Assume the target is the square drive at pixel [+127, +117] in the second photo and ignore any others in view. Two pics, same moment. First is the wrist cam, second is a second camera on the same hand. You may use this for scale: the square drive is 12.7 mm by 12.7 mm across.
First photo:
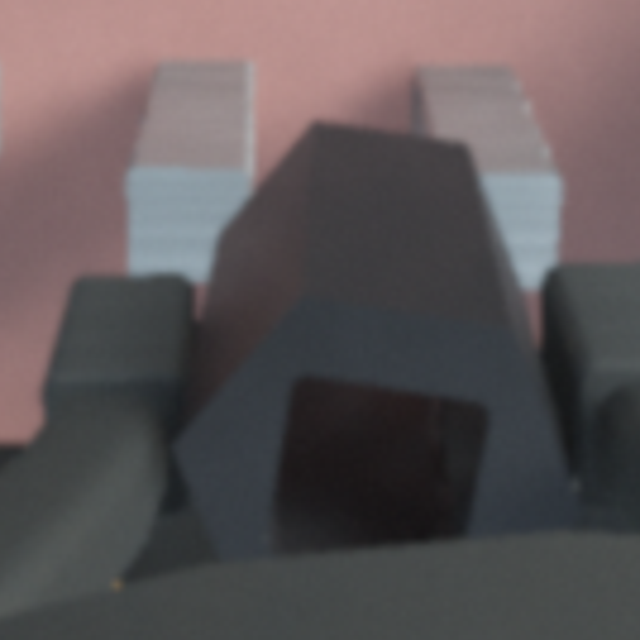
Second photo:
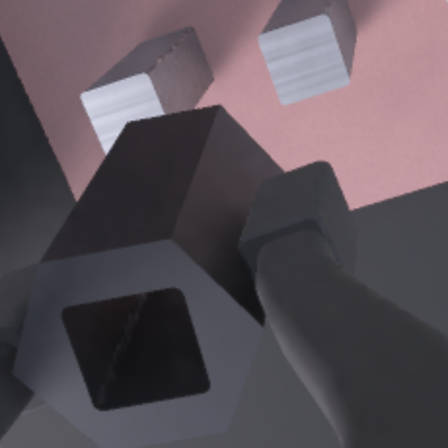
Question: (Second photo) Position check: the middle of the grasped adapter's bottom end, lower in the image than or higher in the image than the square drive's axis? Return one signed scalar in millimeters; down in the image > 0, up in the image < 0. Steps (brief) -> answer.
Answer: Leading end at [195, 188], square drive at [127, 117]
Gap along the axis ≈ 29.4 mm
Pushed straight on, it lands at [224, 133]
Its miss has a component of 16.2 px down in the image
Scale that way ≈ 5.59 px/mm
Offset = 16.2 / 5.59 = 2.9 mm
Answer: 2.9

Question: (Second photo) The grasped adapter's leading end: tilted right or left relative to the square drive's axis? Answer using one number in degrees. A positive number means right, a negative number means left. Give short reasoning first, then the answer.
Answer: Leading end at [195, 188]
30 mm back along its center line: [163, 276]
If it were straight, that would be at [152, 268]
The difference has a component of 11.0 px right
At about 8.21 px/mm, that's 11.0 / 8.21 = 1.3 mm
Its back end leans asin(1.3 / 30) = 2° that way, so its leading end points left
Answer: -2

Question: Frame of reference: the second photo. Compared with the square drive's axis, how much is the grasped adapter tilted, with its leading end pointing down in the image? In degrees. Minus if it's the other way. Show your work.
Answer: Leading end at [195, 188]
30 mm back along its center line: [163, 276]
If it were straight, that would be at [152, 268]
The difference has a component of 8.0 px down in the image
At about 7.56 px/mm, that's 8.0 / 7.56 = 1.1 mm
Its back end leans asin(1.1 / 30) = 2° that way, so its leading end points up in the image
Answer: -2

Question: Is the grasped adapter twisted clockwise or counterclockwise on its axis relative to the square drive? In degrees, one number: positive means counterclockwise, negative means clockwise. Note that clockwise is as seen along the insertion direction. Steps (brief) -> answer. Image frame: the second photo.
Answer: Across its leading end, its midline runs from [110, 203] to [279, 172]
Matched to the square drive, that would run from [114, 213] to [276, 162]
So it's rolled about 7° clockwise
Answer: -7
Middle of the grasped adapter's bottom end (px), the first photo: [368, 256]
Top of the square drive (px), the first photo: [497, 231]
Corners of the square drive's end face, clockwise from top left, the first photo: [439, 173], [562, 175], [553, 289], [433, 286]
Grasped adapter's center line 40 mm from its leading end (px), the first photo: [374, 431]
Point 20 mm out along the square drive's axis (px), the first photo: [519, 302]
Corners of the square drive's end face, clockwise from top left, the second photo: [78, 94], [147, 71], [175, 140], [108, 161]
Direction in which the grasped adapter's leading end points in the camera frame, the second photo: [-0.04, -0.42, 0.91]
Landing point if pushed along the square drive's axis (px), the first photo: [356, 158]

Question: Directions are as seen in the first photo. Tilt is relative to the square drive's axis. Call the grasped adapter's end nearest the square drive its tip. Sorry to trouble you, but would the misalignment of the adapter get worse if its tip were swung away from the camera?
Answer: Yes

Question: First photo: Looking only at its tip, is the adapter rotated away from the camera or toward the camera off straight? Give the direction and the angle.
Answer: Away from the camera, 3°
